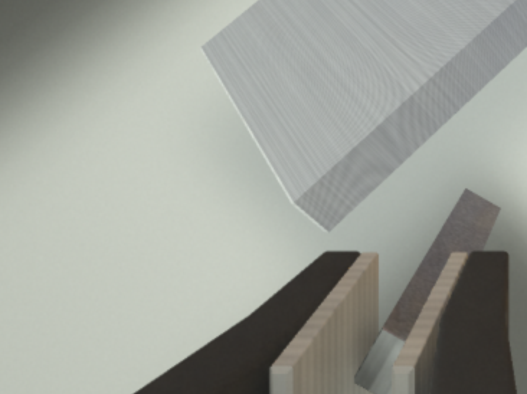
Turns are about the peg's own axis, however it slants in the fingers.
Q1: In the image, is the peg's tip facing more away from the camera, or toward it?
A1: away

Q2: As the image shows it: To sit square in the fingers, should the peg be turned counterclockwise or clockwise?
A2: counterclockwise
